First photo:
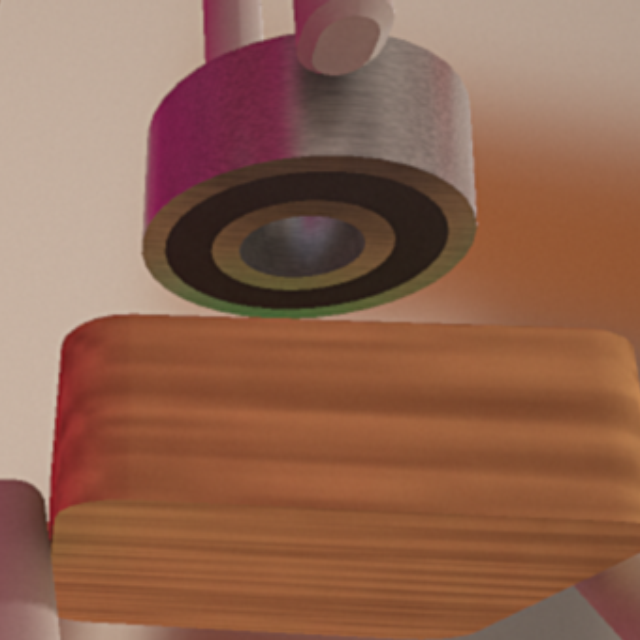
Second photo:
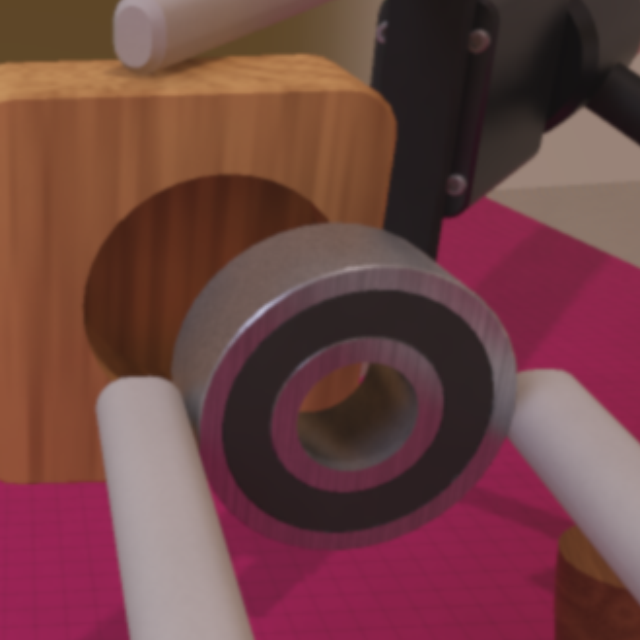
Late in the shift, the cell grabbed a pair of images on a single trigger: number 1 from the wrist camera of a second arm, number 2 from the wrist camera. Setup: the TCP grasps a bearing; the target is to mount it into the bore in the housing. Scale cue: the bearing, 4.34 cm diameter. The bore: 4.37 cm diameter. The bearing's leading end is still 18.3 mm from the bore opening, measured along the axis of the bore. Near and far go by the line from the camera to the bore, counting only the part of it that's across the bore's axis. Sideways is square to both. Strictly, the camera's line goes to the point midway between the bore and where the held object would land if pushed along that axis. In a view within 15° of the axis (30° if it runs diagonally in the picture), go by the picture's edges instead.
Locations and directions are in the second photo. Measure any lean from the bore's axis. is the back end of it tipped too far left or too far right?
right

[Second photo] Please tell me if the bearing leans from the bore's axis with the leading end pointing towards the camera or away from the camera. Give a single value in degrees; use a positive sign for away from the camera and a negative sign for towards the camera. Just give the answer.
0

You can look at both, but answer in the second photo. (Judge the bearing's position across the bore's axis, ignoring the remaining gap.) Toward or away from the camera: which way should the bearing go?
Toward the camera
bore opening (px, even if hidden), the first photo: [301, 405]
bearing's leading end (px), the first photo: [301, 248]
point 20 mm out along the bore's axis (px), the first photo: [295, 281]
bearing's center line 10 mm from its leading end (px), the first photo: [301, 185]
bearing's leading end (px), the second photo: [315, 362]
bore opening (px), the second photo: [215, 303]
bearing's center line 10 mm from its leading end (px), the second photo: [337, 391]
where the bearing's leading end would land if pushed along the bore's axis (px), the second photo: [285, 313]
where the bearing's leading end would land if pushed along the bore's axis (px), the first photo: [307, 368]

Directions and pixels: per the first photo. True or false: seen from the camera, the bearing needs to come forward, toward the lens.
False

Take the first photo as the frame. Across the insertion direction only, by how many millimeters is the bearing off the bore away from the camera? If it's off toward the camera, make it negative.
-11.8 mm
